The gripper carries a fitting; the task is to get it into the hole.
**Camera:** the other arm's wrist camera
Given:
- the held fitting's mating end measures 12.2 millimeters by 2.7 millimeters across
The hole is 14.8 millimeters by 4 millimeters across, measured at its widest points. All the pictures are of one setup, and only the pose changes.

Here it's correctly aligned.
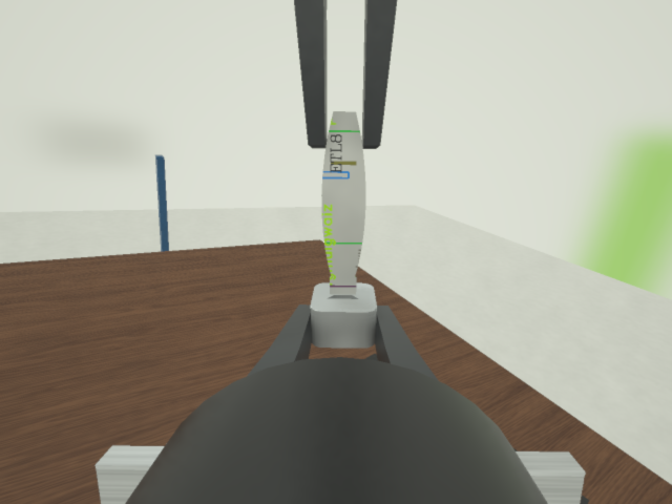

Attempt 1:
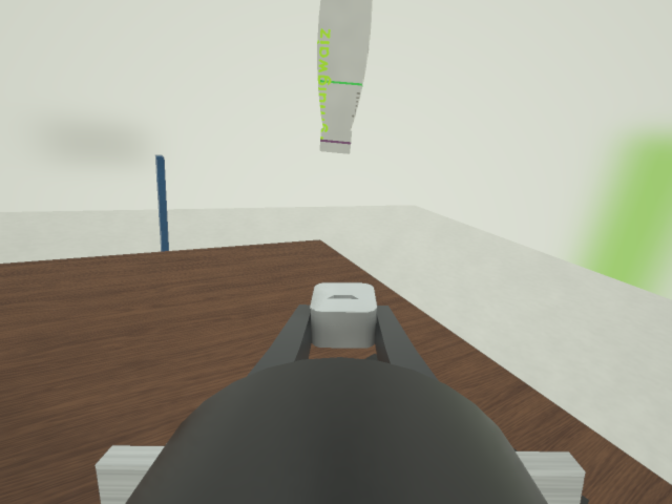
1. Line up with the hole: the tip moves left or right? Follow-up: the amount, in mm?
Right, 3.7 mm
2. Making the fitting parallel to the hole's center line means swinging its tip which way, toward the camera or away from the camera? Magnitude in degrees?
0°
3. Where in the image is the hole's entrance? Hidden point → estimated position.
(342, 296)
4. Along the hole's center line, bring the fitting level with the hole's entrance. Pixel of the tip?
(334, 299)
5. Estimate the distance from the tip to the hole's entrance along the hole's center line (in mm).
64.9 mm

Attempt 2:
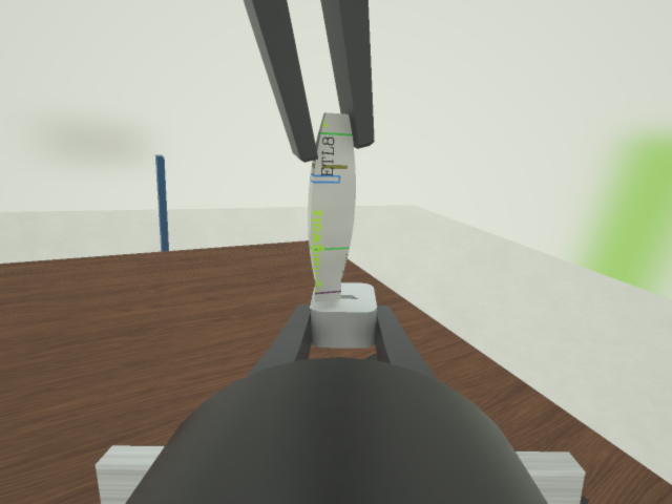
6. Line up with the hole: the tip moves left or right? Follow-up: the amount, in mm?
Right, 7.4 mm
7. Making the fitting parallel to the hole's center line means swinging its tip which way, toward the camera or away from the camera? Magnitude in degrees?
Toward, 1°
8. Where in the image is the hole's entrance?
(342, 296)
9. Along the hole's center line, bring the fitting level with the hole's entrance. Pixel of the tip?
(326, 301)
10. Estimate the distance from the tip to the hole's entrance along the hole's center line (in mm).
1.0 mm

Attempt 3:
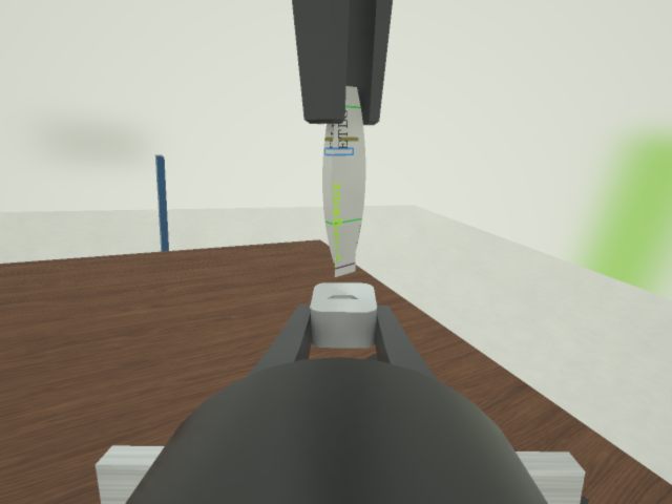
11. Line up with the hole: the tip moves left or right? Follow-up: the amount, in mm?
Left, 0.1 mm
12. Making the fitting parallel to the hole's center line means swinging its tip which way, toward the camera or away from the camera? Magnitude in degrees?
0°
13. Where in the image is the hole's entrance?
(342, 296)
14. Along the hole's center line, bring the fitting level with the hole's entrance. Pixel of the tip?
(343, 295)
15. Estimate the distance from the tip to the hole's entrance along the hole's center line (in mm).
11.1 mm

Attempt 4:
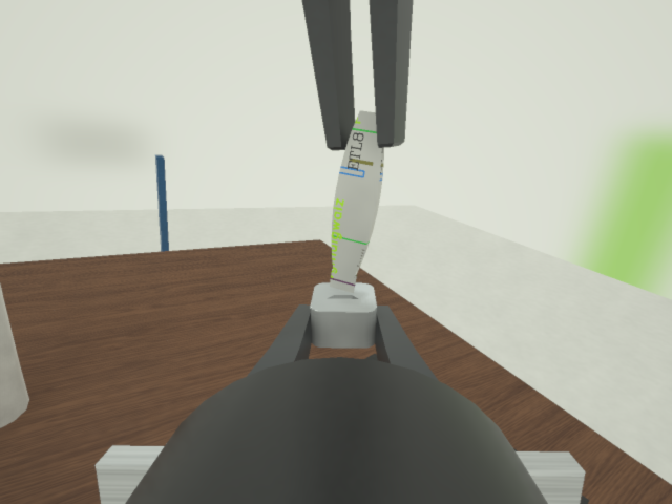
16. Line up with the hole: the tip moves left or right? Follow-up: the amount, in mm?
Right, 0.3 mm
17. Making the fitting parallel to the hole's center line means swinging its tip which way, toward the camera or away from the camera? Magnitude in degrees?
0°
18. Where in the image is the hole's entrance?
(342, 296)
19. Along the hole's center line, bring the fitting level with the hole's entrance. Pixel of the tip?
(342, 294)
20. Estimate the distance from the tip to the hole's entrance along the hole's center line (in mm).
2.7 mm
